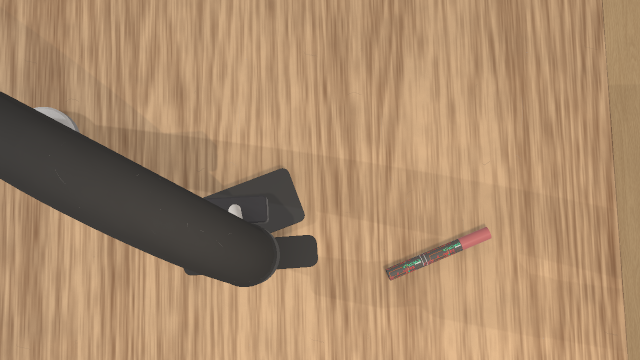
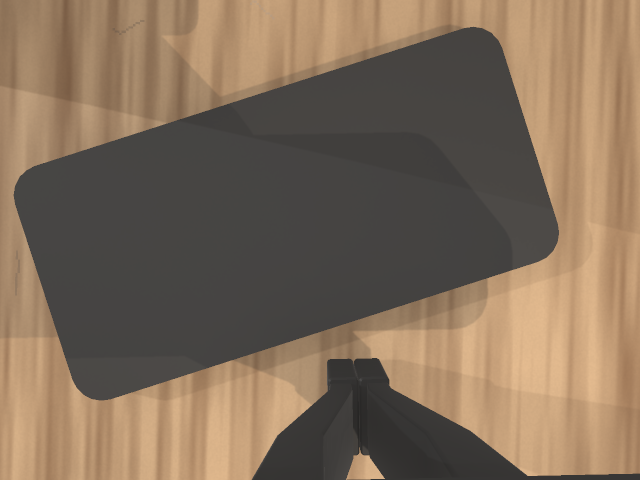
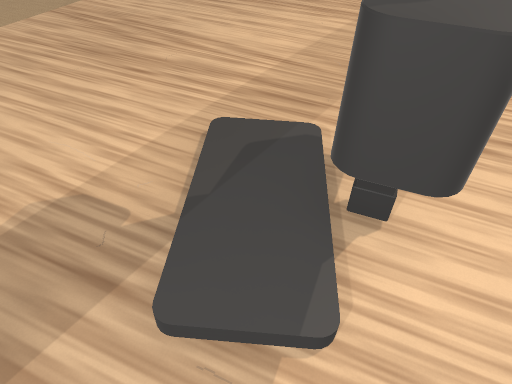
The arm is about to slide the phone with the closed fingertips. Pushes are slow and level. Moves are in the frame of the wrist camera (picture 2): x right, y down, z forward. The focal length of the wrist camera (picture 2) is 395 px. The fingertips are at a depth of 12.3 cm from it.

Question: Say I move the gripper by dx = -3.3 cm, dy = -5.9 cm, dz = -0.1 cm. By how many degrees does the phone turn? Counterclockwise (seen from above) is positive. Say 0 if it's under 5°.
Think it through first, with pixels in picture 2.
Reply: The push goes from [353, 392] to [248, 201].
In picture 2, it goes mostly up.
The center of mass is at [288, 214].
The push's line passes left of the center of mass.
Pushing up, left of the center of mass, turns it clockwise.
Answer: -22

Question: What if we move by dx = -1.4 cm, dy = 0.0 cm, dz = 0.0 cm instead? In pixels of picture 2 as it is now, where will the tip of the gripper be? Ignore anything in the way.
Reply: [309, 392]
